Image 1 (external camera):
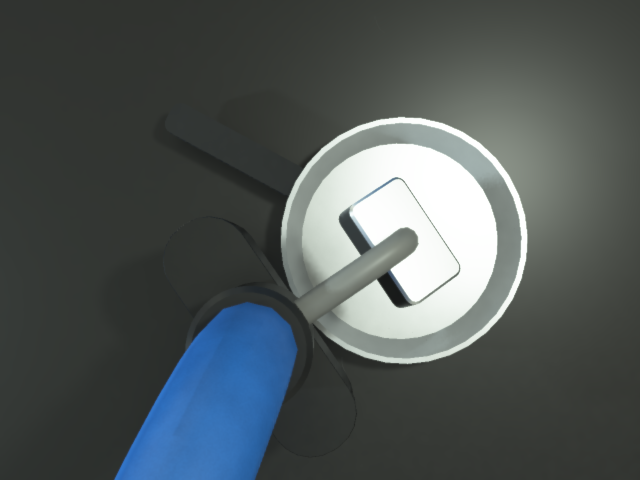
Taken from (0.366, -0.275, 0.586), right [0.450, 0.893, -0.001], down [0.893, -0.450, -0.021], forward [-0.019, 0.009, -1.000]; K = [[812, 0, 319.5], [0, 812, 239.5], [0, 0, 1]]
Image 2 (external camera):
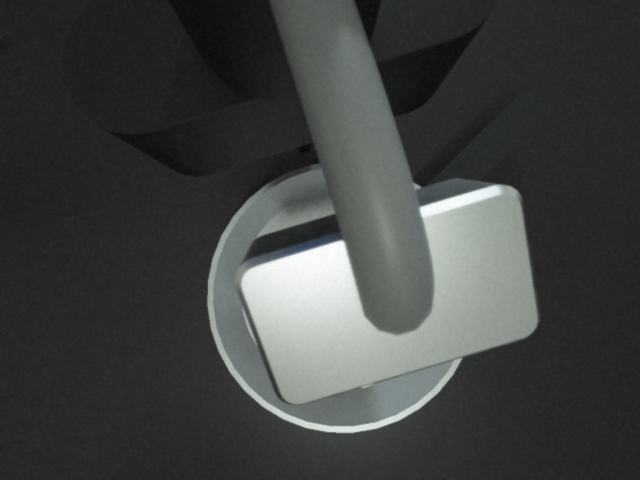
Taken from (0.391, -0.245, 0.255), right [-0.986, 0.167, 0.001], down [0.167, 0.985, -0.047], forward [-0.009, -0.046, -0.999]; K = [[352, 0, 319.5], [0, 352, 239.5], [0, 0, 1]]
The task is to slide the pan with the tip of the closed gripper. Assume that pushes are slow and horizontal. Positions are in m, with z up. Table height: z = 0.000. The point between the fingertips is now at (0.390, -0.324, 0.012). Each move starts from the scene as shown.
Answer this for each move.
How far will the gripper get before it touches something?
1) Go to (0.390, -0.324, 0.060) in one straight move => All the way
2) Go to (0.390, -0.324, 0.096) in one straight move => All the way
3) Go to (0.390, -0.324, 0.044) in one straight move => All the way
